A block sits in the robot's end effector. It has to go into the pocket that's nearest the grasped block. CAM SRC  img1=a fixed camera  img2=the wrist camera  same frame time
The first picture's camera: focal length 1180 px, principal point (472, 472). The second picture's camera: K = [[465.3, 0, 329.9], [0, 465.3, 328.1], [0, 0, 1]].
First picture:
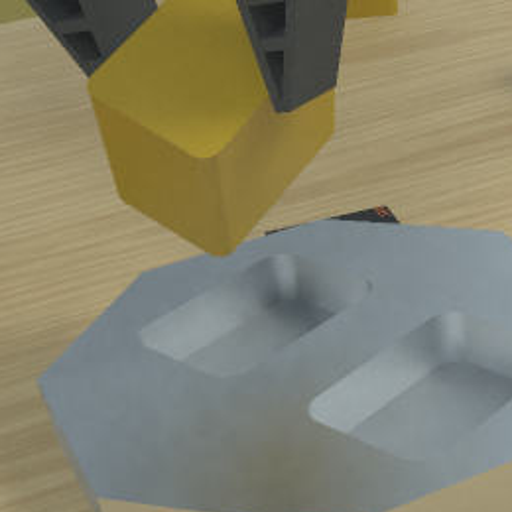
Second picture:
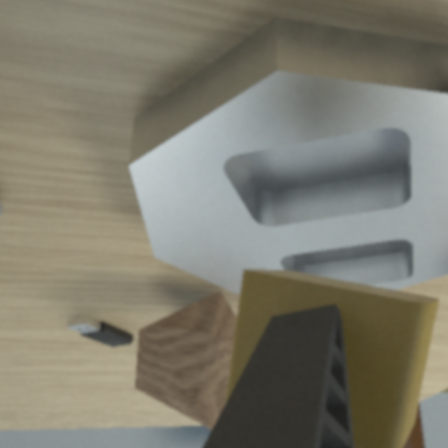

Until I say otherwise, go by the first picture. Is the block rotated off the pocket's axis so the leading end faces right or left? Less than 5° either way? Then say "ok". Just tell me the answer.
ok
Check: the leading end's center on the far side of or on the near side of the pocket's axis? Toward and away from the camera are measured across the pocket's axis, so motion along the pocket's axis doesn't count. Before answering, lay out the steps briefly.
The first picture: leading end at (228, 159), pocket at (256, 310)
The second picture: leading end at (345, 284), pocket at (323, 184)
Let g be the gap along the axis, d the offset away from the first picture's camera, and s the offset to the right in the first picture
s ≈ 0.5 mm
In the first picture it looks 34.9 mm out along the axis: 0.88 g + 0.48 d = 34.9
In the second picture it looks 25.0 mm out along the axis: 0.8 g - 0.52 d + 0.3 s = 25.0
Solving: g = 35.7 mm, d = 7.2 mm
Answer: Far side
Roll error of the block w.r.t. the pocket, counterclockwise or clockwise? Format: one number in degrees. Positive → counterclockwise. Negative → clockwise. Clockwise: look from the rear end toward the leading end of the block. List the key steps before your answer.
Across its leading end, its midline runs from (174, 126) to (284, 192)
Matched to the pocket, that would run from (179, 121) to (279, 197)
So it's rolled about 7° counterclockwise
Answer: 7
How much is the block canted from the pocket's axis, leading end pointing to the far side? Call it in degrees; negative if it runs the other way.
32
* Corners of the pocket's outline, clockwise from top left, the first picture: (125, 337), (279, 249), (382, 284), (229, 383)
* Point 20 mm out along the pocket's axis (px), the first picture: (241, 235)
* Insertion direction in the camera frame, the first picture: [0.06, 0.79, 0.62]
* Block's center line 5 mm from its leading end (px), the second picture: (342, 303)
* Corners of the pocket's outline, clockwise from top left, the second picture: (215, 158), (410, 123), (412, 205), (259, 228)
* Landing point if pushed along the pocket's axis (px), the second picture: (336, 169)
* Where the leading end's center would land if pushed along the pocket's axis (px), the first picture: (256, 295)
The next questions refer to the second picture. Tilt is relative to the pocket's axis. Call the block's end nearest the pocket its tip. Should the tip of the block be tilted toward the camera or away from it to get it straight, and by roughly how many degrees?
Away from the camera, 29°
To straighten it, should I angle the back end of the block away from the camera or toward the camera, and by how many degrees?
Toward the camera, 29 degrees
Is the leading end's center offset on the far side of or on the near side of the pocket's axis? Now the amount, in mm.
6.0 mm to the near side
